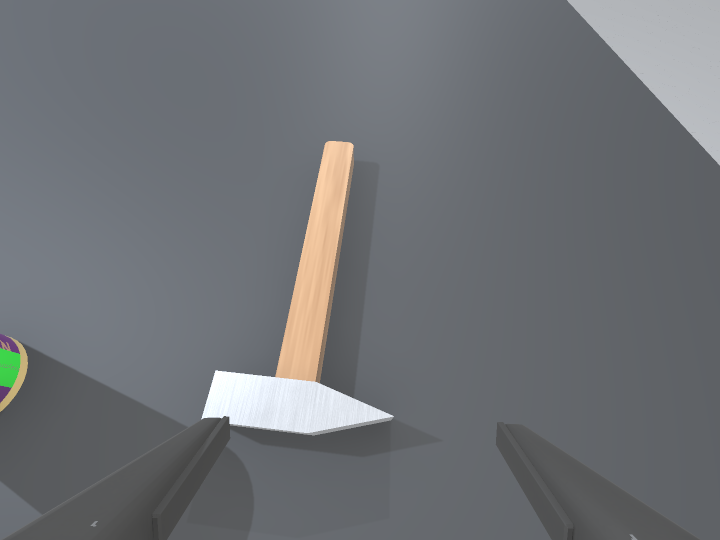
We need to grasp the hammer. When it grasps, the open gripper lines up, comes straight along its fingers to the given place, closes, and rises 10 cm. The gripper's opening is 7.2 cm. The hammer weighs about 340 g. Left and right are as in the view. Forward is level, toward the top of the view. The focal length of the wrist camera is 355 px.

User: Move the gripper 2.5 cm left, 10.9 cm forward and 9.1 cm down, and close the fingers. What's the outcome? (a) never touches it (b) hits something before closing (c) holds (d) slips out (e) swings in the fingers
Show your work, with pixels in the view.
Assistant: Open fingertips: [266, 252] and [378, 253]
Their height above the table: 0.9 cm
Way in: clear.
The fingers overlap it by 1.3 cm from their tips.
Width at the pads: 2.1 cm
Once gripped, the pads press on it about 5° from head-on.
Weight: about 340 g
Center of mass: [291, 384]
That's more twist than the pads can resist.
Answer: e

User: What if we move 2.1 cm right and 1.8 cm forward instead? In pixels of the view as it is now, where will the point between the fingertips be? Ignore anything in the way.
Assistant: [433, 362]

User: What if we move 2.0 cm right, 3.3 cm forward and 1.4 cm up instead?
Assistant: [432, 296]
